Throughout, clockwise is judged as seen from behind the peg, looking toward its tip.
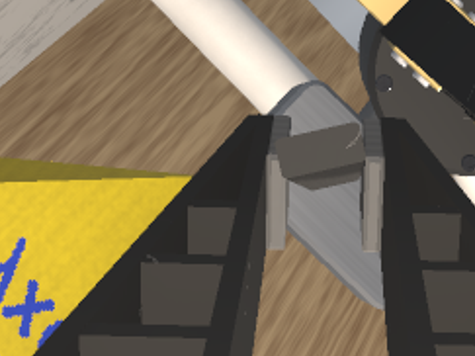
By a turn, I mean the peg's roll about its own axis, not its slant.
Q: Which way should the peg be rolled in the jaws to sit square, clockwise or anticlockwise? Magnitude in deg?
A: clockwise, 14 degrees
